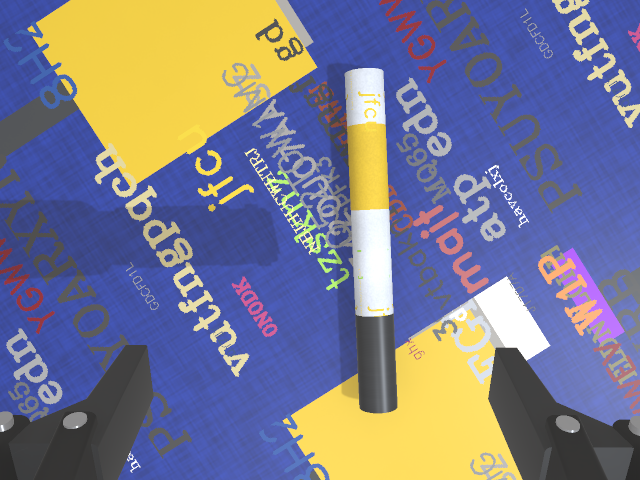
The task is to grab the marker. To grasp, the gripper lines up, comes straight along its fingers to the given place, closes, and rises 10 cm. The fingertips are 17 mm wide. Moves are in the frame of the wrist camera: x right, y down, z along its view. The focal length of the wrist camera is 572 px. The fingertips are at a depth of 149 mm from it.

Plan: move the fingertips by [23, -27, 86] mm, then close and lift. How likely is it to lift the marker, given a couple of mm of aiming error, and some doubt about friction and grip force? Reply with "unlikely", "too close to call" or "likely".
too close to call

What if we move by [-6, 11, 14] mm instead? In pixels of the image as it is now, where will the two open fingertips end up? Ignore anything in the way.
[143, 397] and [455, 399]

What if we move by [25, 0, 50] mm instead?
[264, 338] and [519, 340]
